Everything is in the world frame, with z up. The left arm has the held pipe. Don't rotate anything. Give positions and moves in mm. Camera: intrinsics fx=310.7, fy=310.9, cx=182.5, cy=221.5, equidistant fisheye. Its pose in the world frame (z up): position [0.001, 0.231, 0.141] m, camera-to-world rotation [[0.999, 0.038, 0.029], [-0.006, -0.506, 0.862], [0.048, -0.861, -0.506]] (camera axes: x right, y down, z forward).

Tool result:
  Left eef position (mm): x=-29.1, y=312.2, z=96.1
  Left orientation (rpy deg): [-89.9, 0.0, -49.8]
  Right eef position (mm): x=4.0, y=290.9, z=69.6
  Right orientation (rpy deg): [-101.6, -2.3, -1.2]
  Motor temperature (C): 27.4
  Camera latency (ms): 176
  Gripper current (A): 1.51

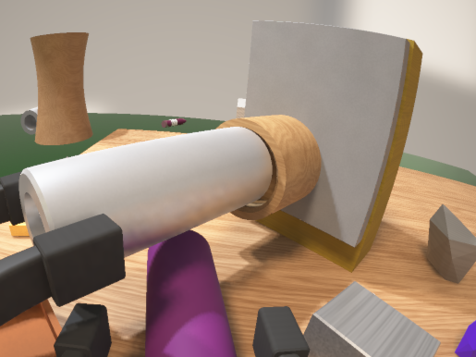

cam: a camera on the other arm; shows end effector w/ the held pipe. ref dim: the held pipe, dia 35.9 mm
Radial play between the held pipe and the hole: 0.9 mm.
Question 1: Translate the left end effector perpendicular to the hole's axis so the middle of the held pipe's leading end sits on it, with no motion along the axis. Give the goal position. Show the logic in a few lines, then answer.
Now at x=-29.1, y=312.2, z=96.1
Move by x=-0.5, y=0.5, z=-3.4
x: -29.1 - 0.5 = -29.6
y: 312.2 + 0.5 = 312.7
z: 96.1 - 3.4 = 92.7
Answer: x=-29.6, y=312.7, z=92.7
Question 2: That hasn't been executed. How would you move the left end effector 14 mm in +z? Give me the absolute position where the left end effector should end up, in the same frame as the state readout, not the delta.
x=-29.1, y=312.2, z=110.1
